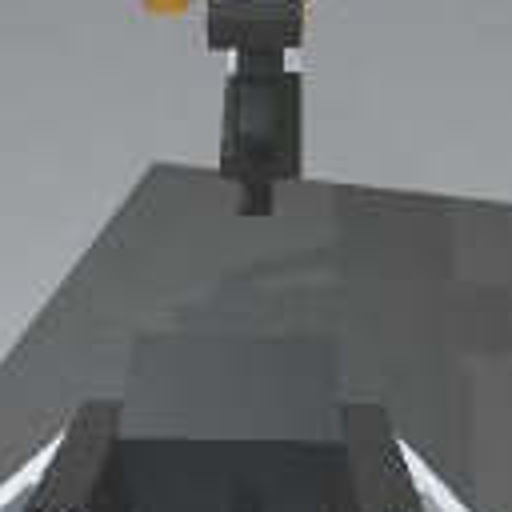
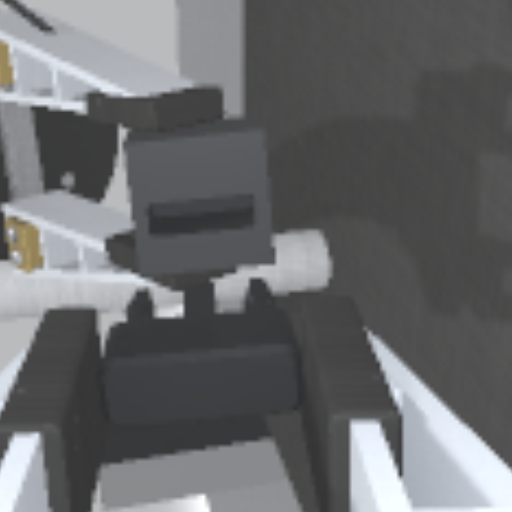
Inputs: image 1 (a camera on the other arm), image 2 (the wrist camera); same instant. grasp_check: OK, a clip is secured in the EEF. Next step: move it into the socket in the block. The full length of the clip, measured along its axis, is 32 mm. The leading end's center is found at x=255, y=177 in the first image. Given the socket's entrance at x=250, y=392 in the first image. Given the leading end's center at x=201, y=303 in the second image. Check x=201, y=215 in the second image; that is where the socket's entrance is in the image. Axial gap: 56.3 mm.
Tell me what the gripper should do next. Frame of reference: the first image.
It's lined up and straight, so guide it straight in.
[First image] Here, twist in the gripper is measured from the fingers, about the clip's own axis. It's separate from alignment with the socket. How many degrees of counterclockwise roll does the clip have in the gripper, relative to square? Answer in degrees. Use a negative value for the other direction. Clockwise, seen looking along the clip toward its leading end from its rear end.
3
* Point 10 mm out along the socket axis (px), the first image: x=251, y=347
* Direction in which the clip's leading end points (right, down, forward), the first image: [-0.03, 0.79, -0.61]
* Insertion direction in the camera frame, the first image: [-0.02, 0.79, -0.62]
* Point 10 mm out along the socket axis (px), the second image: x=201, y=227
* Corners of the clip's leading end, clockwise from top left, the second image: x=135, y=288, x=264, y=276, x=267, y=318, x=140, y=330
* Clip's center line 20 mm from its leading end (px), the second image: x=201, y=352
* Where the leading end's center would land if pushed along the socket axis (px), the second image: x=202, y=215
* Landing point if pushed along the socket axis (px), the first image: x=251, y=392
